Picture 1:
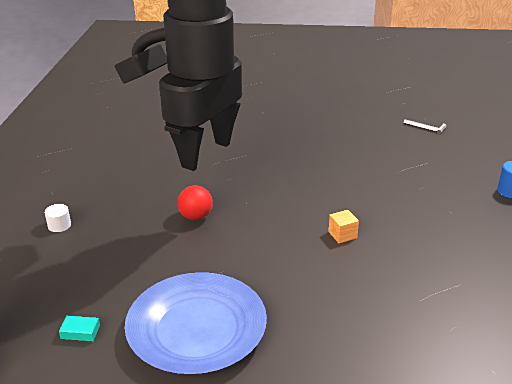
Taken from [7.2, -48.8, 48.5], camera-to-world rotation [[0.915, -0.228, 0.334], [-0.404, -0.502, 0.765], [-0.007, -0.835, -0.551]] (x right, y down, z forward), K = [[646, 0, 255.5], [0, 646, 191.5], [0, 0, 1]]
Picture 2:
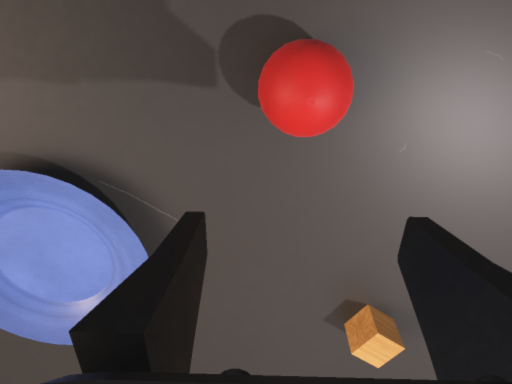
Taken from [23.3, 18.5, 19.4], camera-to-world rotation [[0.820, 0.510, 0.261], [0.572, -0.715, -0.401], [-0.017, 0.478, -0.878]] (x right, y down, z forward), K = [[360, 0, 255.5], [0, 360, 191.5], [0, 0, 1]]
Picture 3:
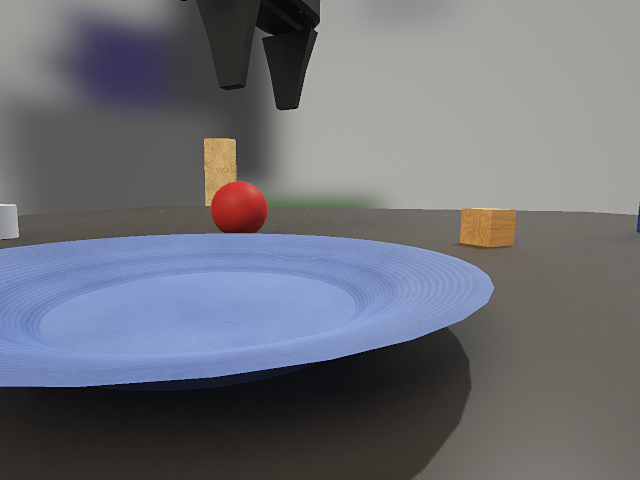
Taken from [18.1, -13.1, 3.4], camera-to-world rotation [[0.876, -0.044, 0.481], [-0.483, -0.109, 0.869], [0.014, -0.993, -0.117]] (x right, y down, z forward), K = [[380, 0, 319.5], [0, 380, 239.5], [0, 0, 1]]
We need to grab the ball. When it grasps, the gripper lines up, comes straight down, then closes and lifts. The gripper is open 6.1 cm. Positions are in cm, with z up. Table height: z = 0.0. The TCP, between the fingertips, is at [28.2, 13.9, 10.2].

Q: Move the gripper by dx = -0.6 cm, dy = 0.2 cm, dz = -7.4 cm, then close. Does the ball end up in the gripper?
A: No.

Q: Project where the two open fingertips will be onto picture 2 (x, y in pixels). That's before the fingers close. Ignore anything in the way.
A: [219, 136] and [345, 139]

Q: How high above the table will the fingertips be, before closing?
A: 2.8 cm
